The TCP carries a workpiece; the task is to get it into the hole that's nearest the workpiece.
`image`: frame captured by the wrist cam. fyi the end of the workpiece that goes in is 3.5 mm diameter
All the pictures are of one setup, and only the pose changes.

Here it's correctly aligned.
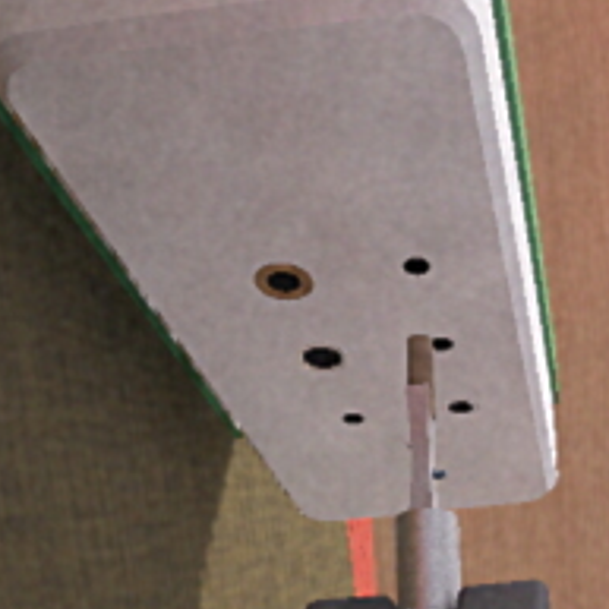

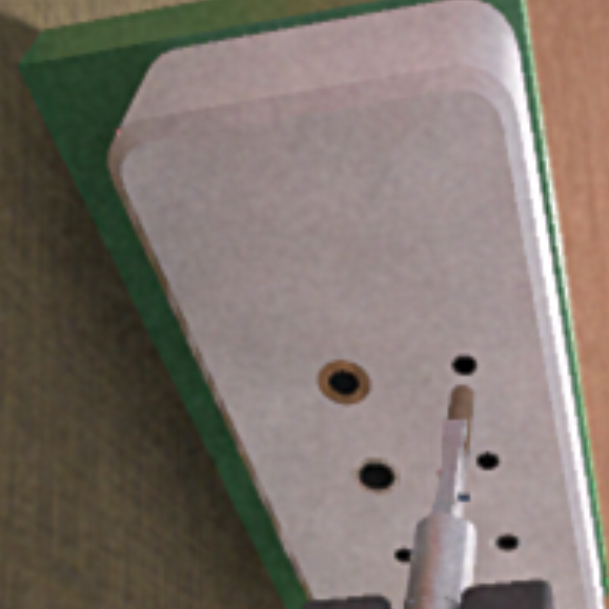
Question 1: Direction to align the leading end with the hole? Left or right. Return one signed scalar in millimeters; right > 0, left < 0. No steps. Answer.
0.1

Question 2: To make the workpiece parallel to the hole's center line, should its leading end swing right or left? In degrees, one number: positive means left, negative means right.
3

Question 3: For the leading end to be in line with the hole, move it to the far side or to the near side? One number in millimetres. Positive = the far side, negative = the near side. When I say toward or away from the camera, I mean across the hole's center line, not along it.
1.5

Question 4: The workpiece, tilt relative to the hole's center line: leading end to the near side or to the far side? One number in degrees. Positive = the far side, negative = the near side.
-6
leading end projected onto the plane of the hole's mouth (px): (464, 356)
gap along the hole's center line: 9.0 mm
